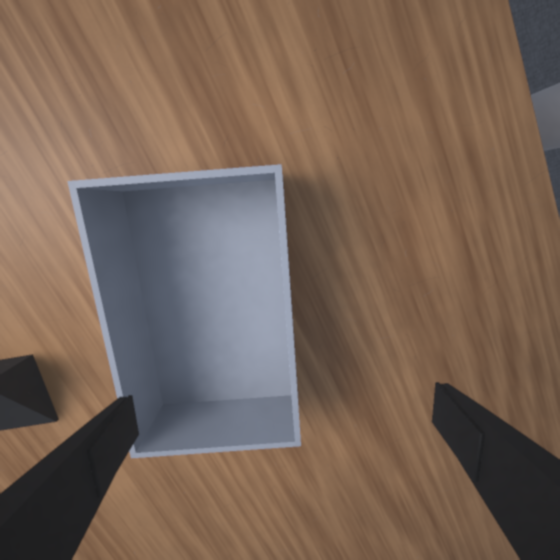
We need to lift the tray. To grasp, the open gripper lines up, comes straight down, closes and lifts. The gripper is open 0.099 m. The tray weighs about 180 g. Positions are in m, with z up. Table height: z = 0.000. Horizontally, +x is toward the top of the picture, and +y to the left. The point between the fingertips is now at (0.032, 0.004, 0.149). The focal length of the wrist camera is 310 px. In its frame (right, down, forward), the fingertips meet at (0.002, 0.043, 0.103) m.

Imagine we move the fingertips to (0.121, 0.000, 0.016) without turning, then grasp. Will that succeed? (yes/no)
no

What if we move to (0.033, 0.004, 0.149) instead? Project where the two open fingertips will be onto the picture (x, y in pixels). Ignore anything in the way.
(135, 411) and (433, 399)

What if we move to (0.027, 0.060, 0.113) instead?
(48, 372) and (269, 363)

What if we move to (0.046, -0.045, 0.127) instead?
(283, 346) and (534, 336)

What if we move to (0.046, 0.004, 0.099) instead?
(178, 319) and (385, 311)

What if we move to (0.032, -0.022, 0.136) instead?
(222, 391) and (486, 380)

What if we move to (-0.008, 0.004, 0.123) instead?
(171, 455) and (393, 445)
